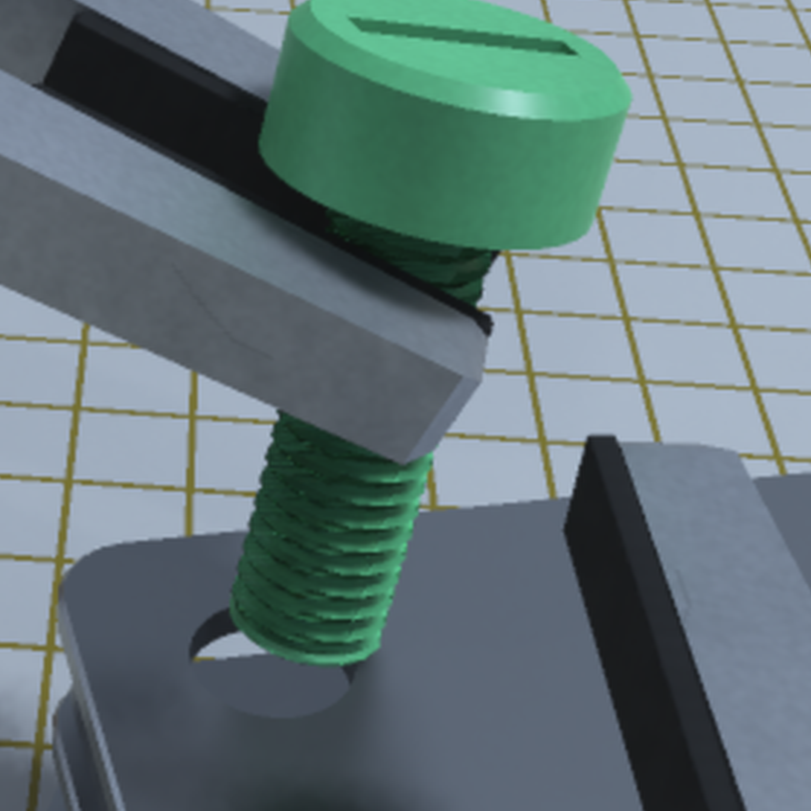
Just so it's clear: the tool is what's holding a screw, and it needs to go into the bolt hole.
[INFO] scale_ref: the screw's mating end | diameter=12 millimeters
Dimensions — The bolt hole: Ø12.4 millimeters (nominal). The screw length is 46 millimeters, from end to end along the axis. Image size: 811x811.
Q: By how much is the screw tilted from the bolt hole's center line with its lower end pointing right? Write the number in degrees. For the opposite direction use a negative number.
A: -6
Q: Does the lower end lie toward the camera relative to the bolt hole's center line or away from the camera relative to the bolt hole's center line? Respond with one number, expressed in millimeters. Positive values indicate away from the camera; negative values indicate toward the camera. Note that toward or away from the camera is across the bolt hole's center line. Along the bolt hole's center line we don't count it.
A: 3
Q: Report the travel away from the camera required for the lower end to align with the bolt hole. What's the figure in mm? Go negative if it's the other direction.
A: -3
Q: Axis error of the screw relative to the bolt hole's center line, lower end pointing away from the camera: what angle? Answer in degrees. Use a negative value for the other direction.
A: -10
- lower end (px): (303, 623)
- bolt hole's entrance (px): (272, 658)
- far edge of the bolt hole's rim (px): (280, 603)
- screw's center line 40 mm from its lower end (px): (439, 126)
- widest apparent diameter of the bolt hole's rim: 167 px
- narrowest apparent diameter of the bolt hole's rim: 114 px
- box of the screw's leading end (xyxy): [228, 581, 378, 669]
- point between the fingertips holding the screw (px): (473, 321)
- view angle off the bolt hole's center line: 47°
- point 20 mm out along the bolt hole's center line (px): (299, 446)
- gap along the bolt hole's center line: 1 mm
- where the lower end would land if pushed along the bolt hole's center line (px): (301, 636)
